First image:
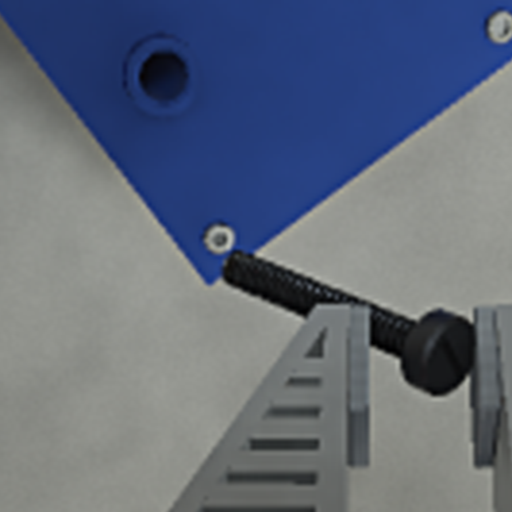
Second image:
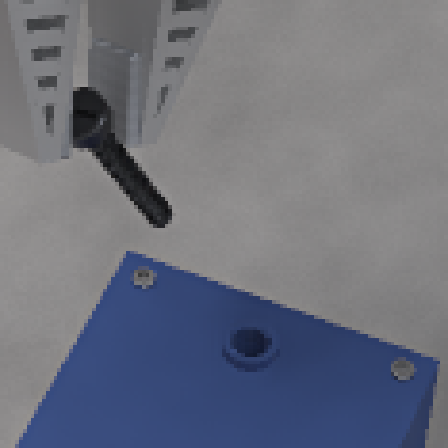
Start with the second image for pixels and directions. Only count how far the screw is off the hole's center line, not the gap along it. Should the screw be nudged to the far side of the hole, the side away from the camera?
No
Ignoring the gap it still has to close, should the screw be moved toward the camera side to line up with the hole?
Yes
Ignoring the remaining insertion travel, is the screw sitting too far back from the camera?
Yes.
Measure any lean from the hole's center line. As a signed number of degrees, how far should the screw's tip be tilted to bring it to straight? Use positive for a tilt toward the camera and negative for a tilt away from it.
+15.8°
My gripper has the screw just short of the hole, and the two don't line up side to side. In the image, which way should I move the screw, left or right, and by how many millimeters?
Right, 16.6 mm
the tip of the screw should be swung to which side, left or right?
left
